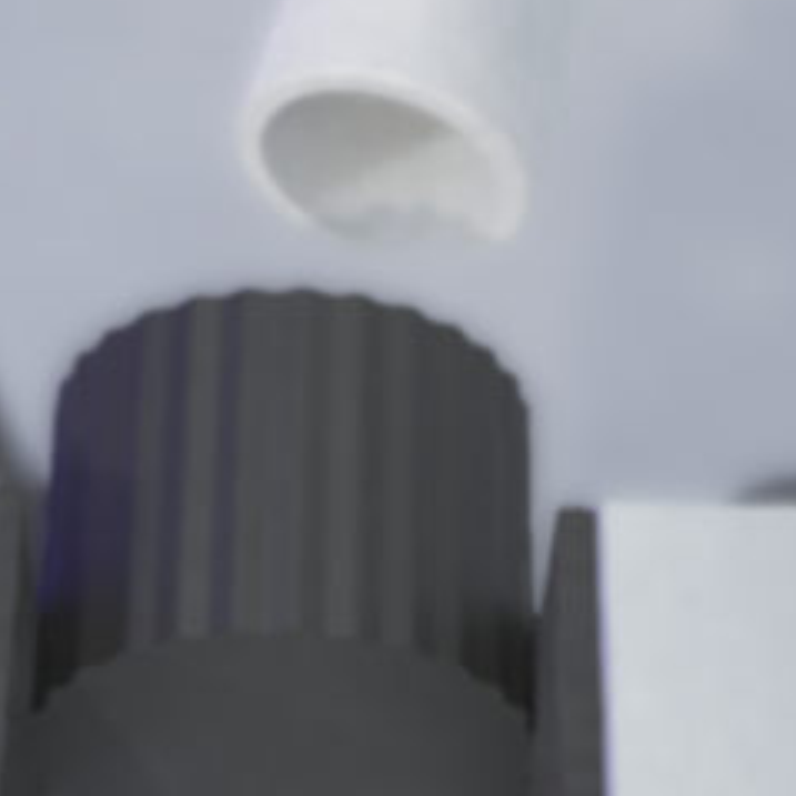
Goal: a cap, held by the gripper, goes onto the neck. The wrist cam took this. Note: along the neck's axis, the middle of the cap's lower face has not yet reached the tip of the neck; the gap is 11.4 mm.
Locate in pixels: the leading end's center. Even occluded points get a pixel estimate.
(292, 422)
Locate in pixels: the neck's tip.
(380, 173)
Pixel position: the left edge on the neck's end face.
(235, 122)
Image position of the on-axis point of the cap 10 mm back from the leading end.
(284, 678)
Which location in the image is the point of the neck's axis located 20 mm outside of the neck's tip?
(218, 636)
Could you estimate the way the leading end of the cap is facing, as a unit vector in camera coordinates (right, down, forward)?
[0.02, -0.84, 0.54]
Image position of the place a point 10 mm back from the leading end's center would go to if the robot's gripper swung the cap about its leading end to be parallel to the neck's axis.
(206, 667)
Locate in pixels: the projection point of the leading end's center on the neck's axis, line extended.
(292, 425)
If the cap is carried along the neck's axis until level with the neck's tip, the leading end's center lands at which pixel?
(380, 170)
